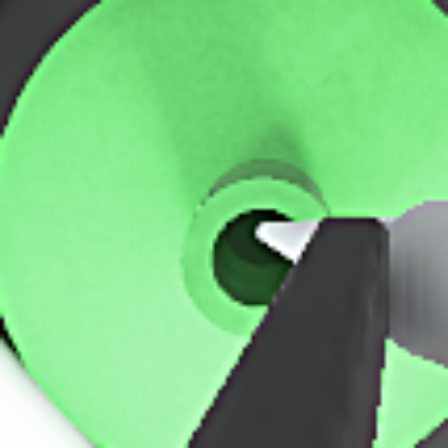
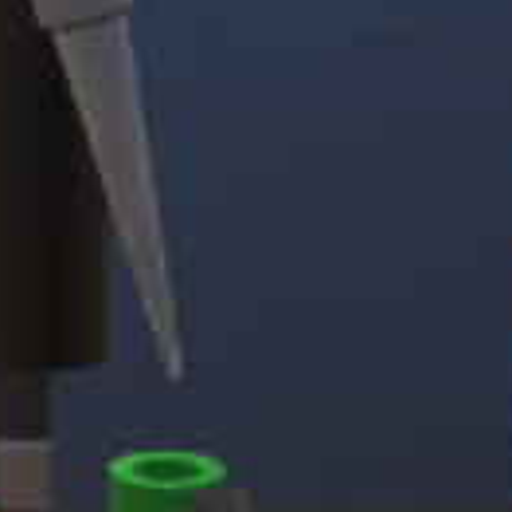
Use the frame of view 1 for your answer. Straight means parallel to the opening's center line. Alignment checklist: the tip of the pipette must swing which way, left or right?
right

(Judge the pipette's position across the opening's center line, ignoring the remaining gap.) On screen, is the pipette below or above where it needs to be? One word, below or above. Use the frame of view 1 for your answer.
above
